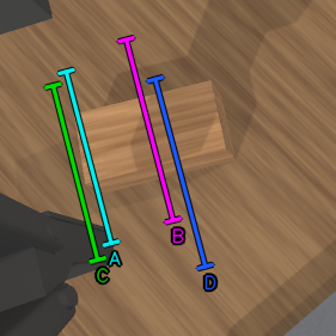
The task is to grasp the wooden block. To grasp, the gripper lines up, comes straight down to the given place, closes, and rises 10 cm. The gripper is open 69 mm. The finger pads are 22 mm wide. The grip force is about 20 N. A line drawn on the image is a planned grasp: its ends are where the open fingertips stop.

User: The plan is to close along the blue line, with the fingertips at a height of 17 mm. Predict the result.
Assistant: The fingers miss it, and close on air.
